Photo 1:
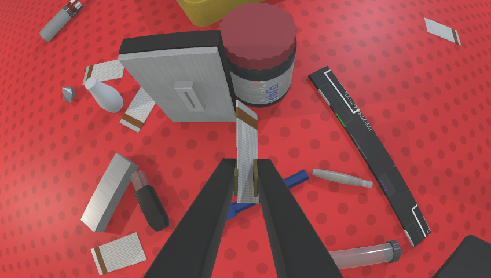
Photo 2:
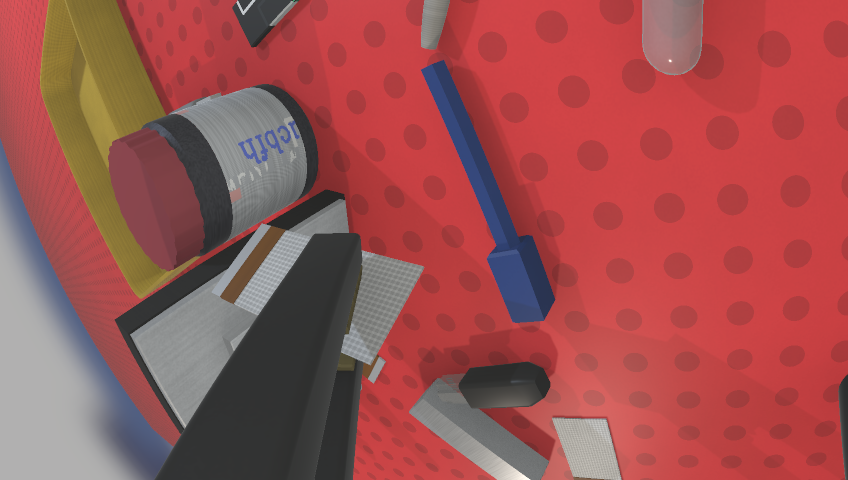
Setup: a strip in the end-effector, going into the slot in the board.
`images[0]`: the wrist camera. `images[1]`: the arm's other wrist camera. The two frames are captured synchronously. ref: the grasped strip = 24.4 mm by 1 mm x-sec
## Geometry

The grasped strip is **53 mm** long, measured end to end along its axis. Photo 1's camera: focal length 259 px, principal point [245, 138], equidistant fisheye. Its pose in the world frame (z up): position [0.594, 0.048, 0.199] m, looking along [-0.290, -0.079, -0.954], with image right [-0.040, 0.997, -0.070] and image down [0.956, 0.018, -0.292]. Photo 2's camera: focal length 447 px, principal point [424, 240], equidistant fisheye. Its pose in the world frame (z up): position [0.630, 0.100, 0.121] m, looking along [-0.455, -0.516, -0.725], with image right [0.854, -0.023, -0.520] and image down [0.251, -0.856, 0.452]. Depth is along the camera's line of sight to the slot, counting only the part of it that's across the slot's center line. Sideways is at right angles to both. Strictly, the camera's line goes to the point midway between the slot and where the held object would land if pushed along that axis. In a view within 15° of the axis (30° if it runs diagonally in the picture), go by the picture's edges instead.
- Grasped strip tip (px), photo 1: [247, 107]
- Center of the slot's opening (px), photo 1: [190, 101]
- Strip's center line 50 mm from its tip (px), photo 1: [248, 197]
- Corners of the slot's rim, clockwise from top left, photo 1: [183, 92], [186, 92], [196, 109], [194, 109]
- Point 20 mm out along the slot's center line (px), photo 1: [186, 130]
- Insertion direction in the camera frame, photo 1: [0.04, -0.96, 0.29]
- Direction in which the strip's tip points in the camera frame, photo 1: [-0.01, -0.96, 0.27]
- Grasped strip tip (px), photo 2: [237, 257]
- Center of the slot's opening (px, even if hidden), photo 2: [272, 325]
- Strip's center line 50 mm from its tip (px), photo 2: [387, 310]
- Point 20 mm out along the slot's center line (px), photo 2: [313, 348]
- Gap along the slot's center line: 9 mm
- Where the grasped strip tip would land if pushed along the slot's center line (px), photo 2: [219, 248]
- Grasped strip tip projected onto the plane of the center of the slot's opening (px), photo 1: [248, 93]

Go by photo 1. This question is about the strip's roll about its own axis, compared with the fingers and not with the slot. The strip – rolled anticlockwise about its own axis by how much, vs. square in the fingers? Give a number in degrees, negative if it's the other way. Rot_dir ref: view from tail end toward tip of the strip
27

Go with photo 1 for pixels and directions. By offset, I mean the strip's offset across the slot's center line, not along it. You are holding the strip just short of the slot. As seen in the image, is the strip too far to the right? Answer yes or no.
Yes

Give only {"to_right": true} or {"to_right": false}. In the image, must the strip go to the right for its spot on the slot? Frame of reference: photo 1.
{"to_right": false}

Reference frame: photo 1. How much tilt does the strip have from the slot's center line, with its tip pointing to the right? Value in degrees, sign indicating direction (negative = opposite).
-3

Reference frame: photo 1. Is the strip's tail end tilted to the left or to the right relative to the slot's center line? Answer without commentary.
Right

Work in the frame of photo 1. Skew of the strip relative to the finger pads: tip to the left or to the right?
Left

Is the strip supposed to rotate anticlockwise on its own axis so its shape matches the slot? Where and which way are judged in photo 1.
No

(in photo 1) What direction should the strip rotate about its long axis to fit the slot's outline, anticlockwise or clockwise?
Clockwise

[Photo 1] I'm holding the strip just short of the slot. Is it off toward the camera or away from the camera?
It's off toward the camera.

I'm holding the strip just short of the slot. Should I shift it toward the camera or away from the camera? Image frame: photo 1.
I should shift it away from the camera.

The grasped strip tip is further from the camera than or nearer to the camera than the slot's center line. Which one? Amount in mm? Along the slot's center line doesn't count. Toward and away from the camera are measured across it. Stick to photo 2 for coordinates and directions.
Nearer, 36 mm
